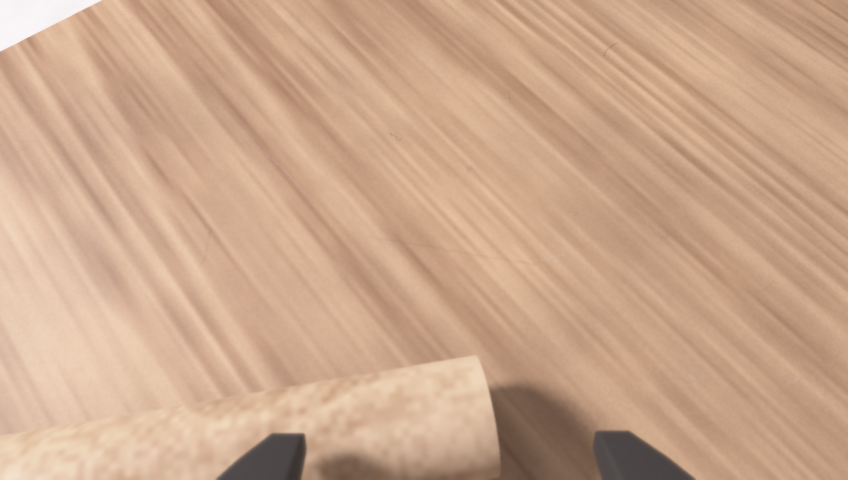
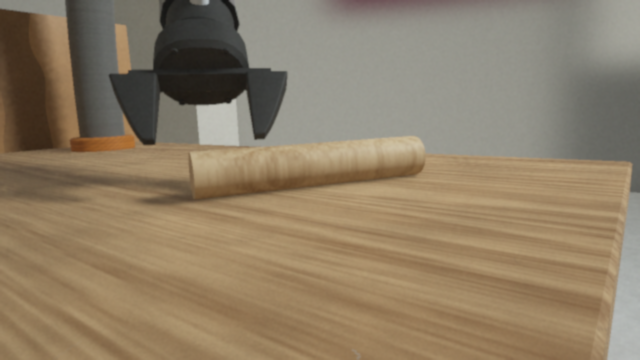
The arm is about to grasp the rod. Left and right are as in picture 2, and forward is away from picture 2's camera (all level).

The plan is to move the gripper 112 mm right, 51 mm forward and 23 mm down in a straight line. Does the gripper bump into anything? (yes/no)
yes
